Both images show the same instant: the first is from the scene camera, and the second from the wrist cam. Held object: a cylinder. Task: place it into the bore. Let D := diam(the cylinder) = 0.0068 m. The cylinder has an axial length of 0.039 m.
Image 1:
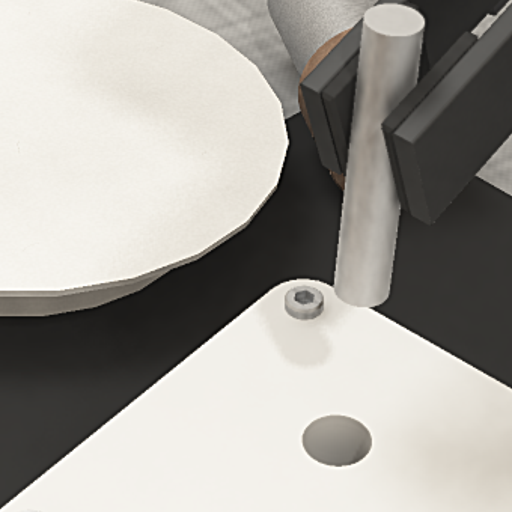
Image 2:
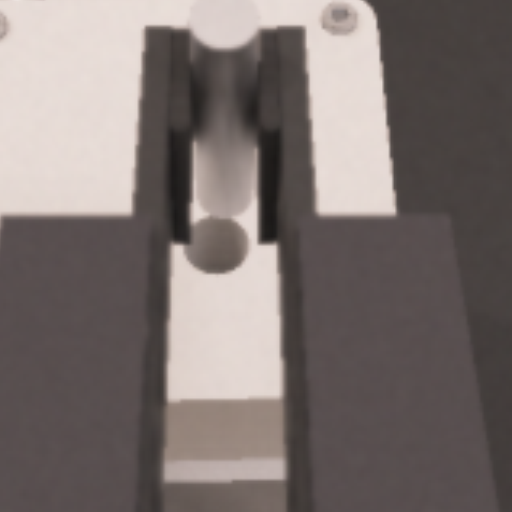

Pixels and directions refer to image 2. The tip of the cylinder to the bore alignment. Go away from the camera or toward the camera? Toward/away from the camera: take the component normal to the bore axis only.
Away
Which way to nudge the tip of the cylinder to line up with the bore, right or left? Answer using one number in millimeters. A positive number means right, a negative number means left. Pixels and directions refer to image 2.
-1
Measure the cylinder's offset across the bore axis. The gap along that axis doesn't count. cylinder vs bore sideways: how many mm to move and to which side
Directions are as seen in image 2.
1 mm, left
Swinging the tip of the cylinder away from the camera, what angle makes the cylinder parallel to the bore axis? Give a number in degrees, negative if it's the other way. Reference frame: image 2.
-5
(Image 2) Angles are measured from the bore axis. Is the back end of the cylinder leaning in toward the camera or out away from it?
toward
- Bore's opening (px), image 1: [336, 440]
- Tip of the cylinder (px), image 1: [361, 289]
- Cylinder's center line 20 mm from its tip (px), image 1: [377, 157]
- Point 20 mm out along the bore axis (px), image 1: [341, 327]
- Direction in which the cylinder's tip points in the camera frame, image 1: [-0.04, 0.81, 0.59]
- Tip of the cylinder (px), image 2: [224, 192]
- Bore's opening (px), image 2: [216, 244]
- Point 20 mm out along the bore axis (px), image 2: [215, 166]
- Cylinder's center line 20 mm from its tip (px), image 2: [224, 112]
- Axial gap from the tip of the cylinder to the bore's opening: 22 mm
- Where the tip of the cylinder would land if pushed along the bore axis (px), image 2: [224, 278]
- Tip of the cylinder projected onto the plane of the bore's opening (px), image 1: [355, 414]
